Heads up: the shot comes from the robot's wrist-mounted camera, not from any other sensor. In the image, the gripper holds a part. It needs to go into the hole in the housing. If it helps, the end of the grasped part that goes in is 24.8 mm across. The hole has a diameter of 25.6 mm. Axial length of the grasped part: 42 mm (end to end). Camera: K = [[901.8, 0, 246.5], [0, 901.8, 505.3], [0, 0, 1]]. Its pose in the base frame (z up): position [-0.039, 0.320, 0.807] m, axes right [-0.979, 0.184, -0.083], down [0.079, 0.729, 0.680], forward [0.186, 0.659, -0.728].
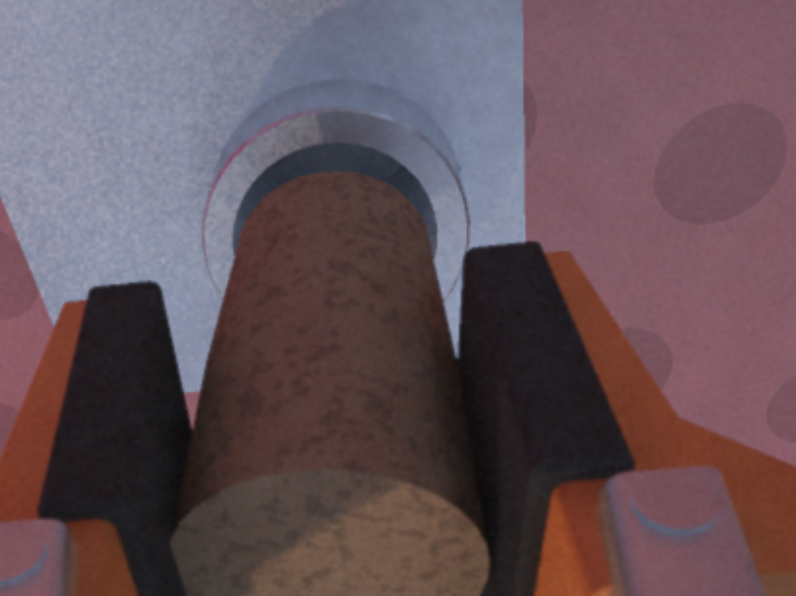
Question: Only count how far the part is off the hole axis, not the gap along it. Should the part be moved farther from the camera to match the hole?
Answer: Yes
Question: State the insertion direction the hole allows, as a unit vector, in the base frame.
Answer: [0.00, 0.00, -1.00]
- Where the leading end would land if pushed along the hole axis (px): (334, 207)
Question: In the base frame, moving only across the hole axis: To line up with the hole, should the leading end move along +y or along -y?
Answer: +y
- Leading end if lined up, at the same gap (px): (332, 297)
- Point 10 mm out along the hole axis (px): (332, 285)
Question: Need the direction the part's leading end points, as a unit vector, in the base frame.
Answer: [-0.02, -0.15, -0.99]
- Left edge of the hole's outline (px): (232, 244)
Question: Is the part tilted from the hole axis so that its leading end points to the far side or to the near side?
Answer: Near side
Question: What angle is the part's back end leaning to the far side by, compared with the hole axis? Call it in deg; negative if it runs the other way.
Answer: 9
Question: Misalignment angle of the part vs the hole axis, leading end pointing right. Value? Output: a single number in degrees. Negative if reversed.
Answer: 0
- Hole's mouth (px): (333, 245)
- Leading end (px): (332, 257)
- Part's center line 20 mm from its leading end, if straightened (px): (329, 358)
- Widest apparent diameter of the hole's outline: 205 px
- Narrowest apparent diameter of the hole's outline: 189 px
